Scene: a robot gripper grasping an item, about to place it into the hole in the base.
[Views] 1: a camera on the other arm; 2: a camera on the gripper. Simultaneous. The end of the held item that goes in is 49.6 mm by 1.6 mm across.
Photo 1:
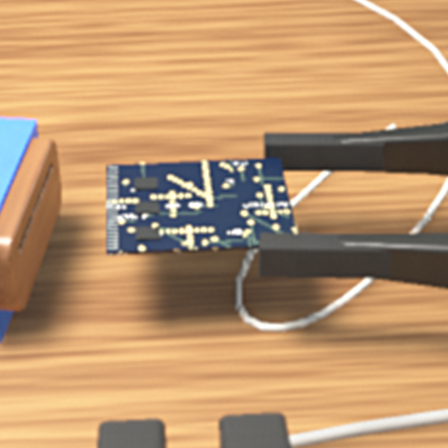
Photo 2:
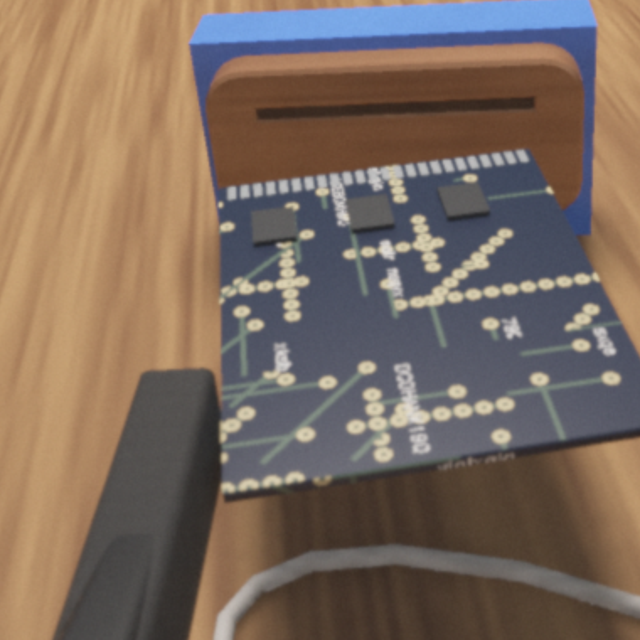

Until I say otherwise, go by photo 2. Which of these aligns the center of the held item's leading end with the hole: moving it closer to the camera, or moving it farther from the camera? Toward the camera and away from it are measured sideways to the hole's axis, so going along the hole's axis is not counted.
Farther
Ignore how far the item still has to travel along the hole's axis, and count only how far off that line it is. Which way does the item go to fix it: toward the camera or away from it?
Away from the camera, 1.5 mm.
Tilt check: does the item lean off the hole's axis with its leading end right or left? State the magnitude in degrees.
Left, 10°
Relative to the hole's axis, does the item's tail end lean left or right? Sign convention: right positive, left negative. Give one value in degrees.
10
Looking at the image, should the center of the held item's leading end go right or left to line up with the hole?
Right
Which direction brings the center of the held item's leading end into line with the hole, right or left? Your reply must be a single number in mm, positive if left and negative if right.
-2.1
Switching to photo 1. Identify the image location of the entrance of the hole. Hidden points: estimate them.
(36, 204)
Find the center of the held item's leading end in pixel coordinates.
(106, 207)
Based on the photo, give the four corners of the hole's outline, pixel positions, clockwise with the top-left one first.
(52, 160), (53, 165), (19, 252), (18, 247)
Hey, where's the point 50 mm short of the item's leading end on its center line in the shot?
(249, 201)
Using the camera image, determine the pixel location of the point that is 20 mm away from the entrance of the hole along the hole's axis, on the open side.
(92, 207)
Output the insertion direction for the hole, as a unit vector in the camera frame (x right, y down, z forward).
[-0.99, -0.06, 0.13]
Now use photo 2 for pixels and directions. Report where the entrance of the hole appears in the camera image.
(394, 109)
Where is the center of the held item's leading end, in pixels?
(376, 172)
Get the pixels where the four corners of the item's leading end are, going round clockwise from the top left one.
(222, 187), (525, 148), (525, 157), (223, 196)
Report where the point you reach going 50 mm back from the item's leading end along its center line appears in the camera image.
(431, 377)
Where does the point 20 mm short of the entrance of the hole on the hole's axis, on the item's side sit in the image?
(390, 163)
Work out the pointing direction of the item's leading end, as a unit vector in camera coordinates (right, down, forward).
[-0.15, -0.48, 0.86]
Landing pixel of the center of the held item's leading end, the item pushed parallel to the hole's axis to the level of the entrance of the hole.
(383, 101)
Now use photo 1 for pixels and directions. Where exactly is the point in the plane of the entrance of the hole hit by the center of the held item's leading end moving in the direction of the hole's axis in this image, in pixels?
(35, 203)
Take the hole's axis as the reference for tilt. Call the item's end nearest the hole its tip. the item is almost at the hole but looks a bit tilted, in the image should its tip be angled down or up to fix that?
its tip should be angled up.
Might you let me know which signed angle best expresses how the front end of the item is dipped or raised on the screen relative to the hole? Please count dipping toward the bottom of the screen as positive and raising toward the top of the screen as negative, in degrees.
+6°
